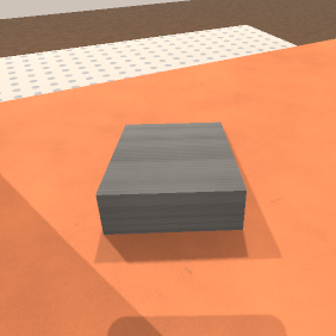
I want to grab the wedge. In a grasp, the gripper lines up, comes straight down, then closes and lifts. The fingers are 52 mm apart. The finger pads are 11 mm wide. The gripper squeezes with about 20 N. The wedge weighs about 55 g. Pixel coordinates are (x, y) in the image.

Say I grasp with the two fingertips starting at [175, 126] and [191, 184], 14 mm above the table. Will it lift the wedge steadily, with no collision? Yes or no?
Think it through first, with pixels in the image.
Way in: a finger hits the wedge at [178, 184].
Answer: No
